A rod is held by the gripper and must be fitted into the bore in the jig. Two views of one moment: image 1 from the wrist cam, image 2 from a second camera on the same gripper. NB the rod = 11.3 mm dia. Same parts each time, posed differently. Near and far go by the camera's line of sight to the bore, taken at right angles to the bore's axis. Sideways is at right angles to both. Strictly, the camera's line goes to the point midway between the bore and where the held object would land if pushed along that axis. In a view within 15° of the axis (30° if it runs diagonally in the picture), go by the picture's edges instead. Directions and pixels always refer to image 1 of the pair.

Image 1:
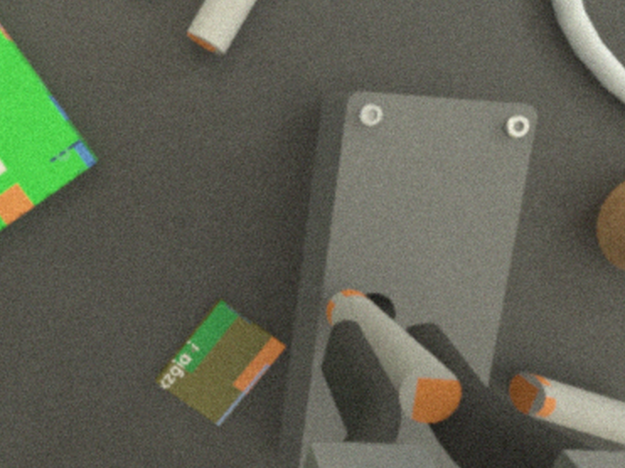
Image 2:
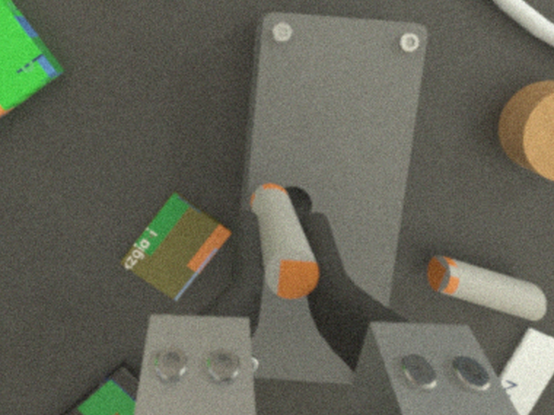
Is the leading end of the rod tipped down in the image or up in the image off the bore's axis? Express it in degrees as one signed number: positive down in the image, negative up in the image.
0
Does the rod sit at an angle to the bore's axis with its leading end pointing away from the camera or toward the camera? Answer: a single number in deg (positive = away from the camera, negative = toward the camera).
0
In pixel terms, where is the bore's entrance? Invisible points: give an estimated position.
[372, 314]

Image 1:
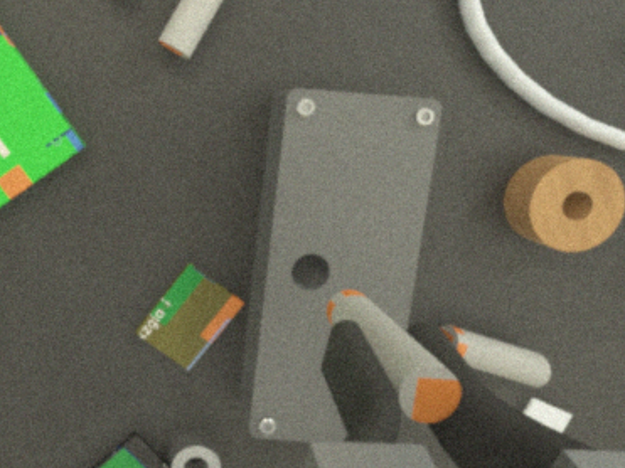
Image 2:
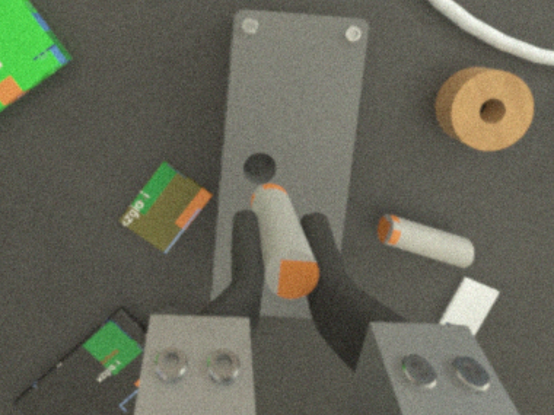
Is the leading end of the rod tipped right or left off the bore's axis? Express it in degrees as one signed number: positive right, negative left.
0
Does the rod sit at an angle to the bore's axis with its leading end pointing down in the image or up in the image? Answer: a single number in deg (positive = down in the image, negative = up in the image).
0
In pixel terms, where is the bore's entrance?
[310, 272]
